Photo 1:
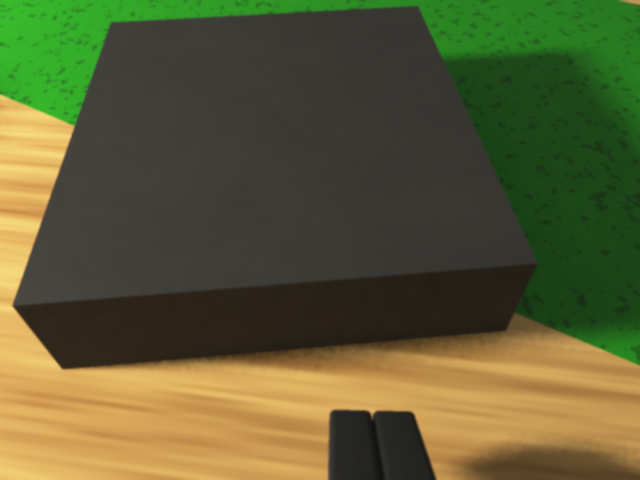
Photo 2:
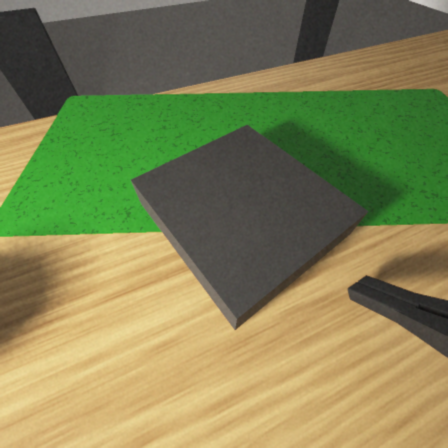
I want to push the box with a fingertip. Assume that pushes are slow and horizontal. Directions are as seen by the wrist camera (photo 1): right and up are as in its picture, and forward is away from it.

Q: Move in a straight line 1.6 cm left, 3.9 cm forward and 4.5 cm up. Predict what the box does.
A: It slides along with almost no turn.

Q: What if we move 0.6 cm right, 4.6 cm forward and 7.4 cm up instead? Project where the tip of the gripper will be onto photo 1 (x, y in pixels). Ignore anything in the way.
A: (377, 161)

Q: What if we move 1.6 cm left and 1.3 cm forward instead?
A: (308, 413)

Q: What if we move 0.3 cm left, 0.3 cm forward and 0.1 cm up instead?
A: (357, 425)

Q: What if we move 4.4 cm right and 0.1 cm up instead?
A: (550, 428)

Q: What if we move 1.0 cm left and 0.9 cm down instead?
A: (332, 468)

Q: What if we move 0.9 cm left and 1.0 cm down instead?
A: (333, 472)
